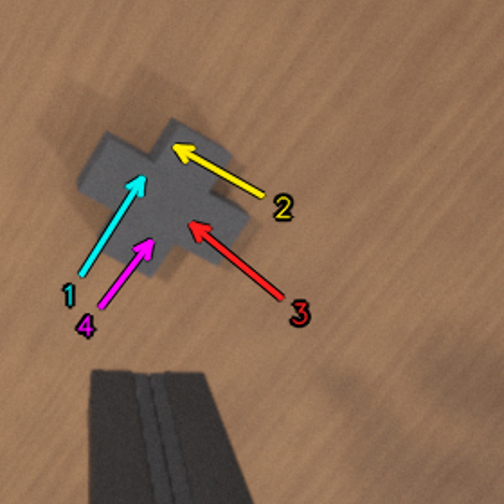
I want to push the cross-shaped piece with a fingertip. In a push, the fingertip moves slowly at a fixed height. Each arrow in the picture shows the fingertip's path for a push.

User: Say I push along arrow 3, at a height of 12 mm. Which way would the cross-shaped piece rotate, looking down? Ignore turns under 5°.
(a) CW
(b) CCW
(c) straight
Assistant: c

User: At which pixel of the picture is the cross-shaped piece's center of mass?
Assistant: [161, 198]

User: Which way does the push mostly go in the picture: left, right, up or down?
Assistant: left

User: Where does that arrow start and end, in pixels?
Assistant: From [280, 297] to [192, 225]
